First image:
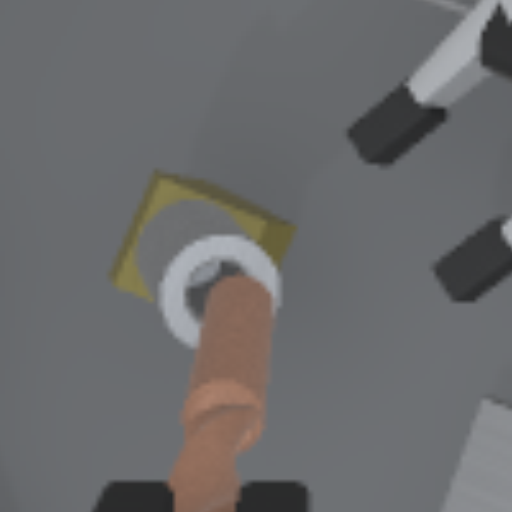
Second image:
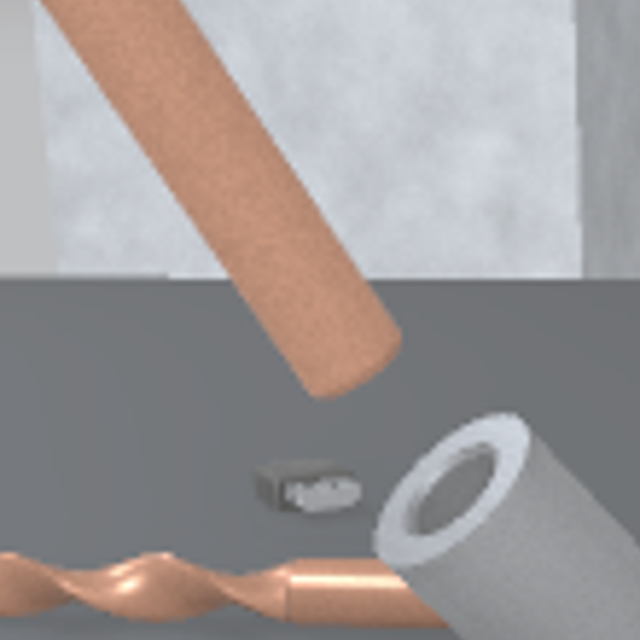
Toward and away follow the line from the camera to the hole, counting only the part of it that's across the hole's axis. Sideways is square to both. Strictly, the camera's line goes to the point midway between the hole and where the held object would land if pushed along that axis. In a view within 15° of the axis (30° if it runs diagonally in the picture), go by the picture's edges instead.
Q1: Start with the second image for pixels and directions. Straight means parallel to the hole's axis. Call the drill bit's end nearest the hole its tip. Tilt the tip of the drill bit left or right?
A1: Right
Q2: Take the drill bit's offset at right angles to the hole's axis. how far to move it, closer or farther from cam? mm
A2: farther, 2.4 mm
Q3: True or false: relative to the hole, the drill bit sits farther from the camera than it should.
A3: False
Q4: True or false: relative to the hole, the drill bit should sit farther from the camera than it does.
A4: True
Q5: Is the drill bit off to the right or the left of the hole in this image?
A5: The right
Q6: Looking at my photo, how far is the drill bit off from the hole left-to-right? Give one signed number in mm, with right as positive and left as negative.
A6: +2.0 mm
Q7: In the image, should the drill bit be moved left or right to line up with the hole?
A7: Left
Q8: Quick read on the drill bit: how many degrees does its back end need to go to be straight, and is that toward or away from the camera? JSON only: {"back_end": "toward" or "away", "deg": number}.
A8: {"back_end": "toward", "deg": 11}
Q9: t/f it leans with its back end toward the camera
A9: false
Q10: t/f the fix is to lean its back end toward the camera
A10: true
